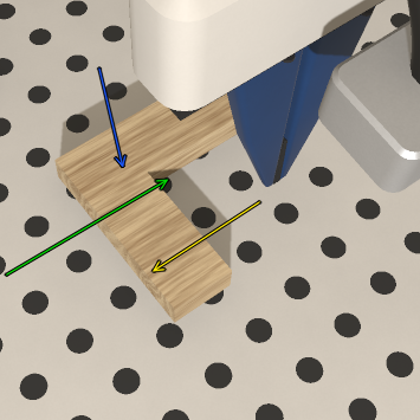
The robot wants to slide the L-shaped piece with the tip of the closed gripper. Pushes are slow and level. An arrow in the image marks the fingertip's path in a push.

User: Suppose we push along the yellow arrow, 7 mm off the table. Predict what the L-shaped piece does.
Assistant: It slides, and turns clockwise by about 30° (seen from above).
